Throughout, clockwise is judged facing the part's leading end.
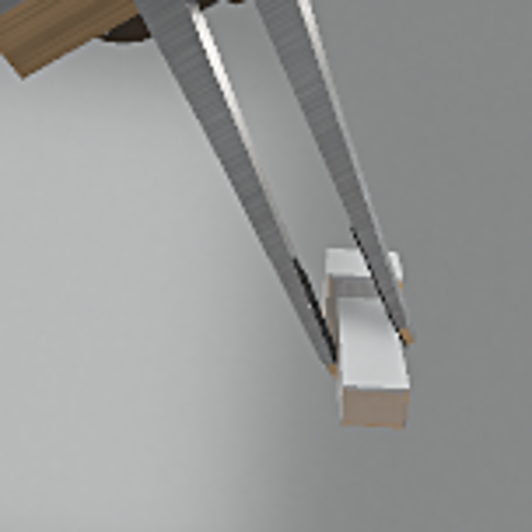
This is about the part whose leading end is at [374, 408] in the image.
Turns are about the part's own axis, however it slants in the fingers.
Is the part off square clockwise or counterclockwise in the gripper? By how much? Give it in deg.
Clockwise, 31 degrees

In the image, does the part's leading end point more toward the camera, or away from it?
Toward

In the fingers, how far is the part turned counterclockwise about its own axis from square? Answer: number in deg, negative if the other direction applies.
-31
